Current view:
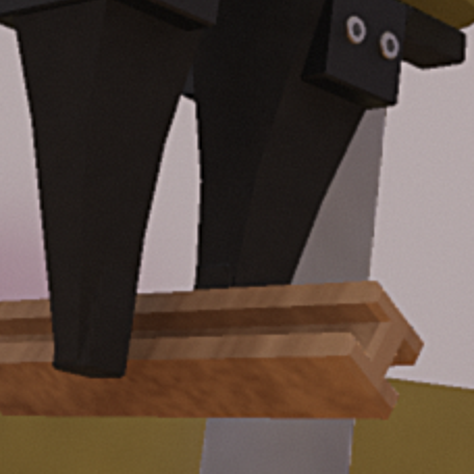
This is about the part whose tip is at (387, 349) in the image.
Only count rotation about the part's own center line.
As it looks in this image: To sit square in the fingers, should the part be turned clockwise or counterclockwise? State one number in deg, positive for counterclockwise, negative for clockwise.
29
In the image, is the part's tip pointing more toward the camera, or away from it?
toward
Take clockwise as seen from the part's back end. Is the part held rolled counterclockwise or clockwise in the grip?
counterclockwise
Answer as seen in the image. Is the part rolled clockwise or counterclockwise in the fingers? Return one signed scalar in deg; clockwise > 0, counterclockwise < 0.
29
